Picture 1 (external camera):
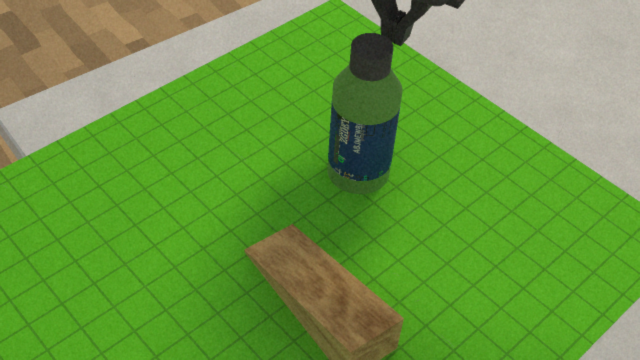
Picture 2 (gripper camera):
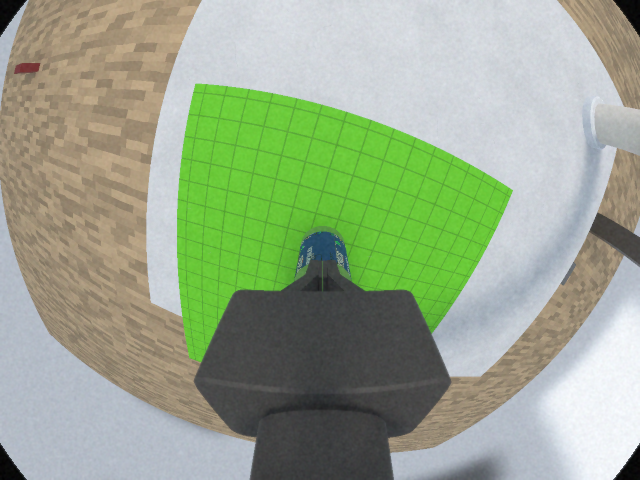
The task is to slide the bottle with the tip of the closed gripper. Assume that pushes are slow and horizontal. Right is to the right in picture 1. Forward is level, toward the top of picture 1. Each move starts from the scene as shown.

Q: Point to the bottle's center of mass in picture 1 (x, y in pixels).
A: (363, 122)

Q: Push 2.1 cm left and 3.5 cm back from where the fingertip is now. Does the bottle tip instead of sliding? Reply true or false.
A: true

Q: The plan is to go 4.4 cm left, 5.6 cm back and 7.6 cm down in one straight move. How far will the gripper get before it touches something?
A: About 1.6 cm
